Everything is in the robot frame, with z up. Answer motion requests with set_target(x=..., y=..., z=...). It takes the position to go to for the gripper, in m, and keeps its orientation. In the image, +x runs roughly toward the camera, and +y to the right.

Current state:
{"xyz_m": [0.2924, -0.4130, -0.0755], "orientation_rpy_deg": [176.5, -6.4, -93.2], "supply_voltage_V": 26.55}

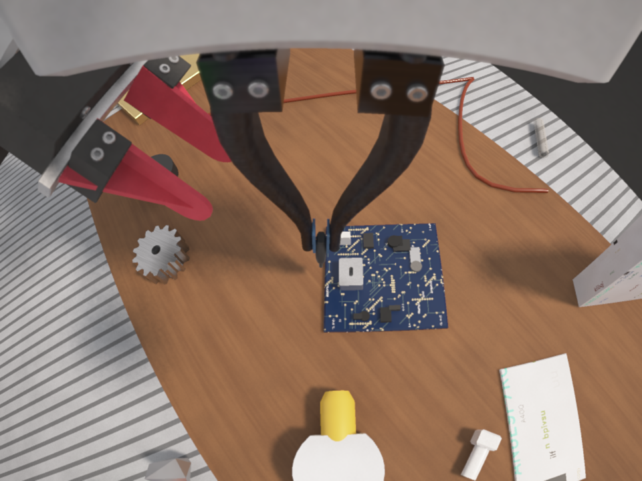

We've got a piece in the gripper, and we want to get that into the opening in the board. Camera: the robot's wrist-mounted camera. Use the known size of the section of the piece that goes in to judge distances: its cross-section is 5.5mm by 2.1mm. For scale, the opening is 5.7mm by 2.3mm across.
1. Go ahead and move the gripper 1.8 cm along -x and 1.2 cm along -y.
set_target(x=0.2744, y=-0.4250, z=-0.0755)
